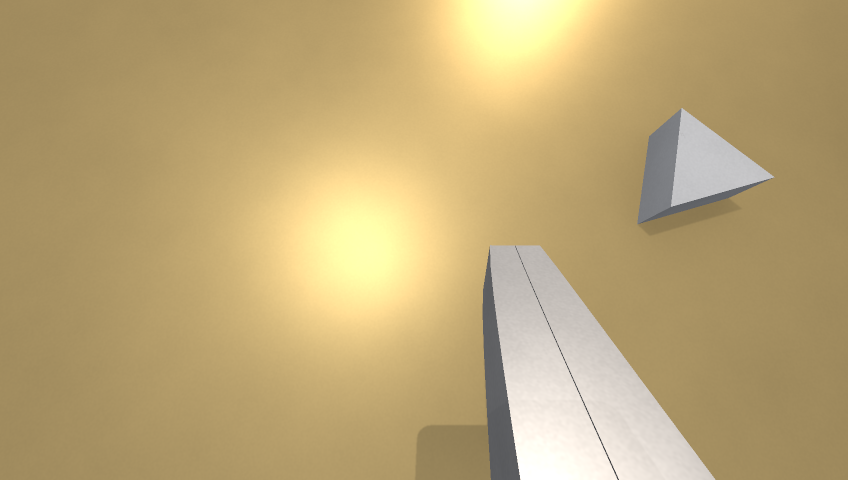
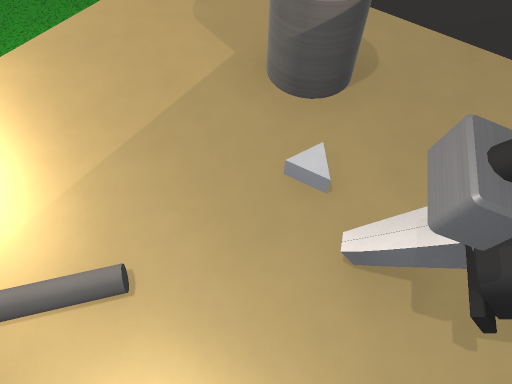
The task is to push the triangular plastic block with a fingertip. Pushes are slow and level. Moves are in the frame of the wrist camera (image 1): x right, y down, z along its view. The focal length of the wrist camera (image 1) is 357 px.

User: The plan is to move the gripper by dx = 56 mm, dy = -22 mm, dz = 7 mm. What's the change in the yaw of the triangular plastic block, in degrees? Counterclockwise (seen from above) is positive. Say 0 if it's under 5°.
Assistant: 40

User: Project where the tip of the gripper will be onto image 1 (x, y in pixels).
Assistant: (689, 193)

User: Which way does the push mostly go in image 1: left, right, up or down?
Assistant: right

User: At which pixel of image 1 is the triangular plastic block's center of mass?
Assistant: (688, 174)

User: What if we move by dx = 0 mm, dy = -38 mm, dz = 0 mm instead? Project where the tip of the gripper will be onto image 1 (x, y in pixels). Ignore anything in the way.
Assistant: (509, 133)

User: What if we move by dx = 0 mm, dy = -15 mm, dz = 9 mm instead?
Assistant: (502, 214)

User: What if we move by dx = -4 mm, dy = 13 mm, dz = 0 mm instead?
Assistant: (493, 313)

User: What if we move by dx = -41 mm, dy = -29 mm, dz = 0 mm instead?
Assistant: (365, 162)
